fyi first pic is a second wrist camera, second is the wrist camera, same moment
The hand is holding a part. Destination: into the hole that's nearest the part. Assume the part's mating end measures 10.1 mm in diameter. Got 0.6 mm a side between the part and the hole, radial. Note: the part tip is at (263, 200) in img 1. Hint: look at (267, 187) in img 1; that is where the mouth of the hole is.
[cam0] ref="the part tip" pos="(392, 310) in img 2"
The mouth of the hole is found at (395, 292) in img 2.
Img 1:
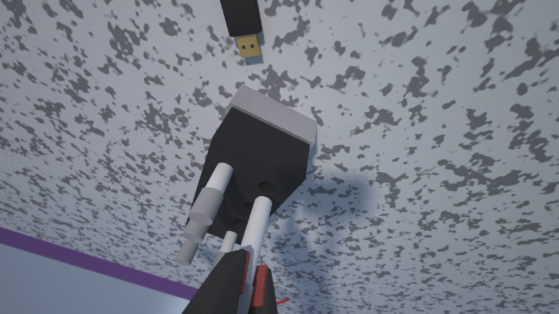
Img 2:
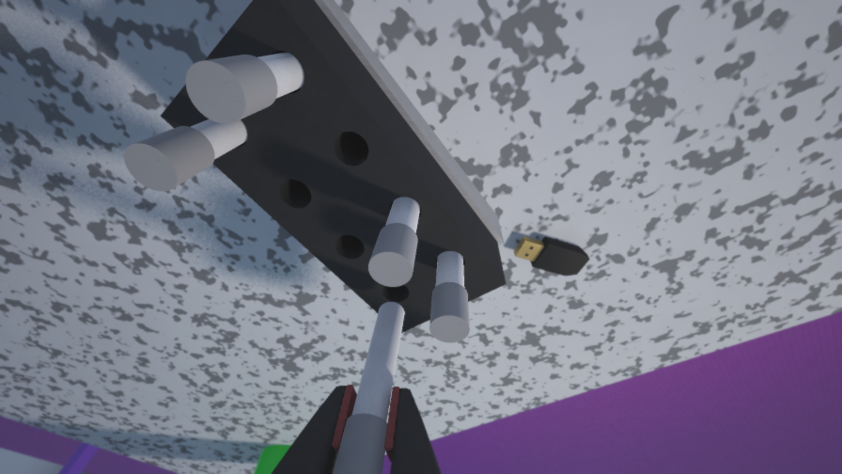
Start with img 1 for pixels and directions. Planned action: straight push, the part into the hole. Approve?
Yes. It's lined up and straight, so slide it straight in.
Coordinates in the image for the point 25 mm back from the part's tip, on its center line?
(252, 243)
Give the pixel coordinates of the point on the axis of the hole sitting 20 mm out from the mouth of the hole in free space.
(259, 216)
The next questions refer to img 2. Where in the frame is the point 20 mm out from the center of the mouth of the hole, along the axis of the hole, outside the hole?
(387, 330)
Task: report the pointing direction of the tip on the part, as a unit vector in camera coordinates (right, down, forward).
[0.08, -0.53, 0.84]
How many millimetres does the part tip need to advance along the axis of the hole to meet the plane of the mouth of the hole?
10 mm
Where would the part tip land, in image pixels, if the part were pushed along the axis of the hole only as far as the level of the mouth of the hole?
(395, 292)
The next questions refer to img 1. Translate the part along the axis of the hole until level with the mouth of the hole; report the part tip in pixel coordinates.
(267, 187)
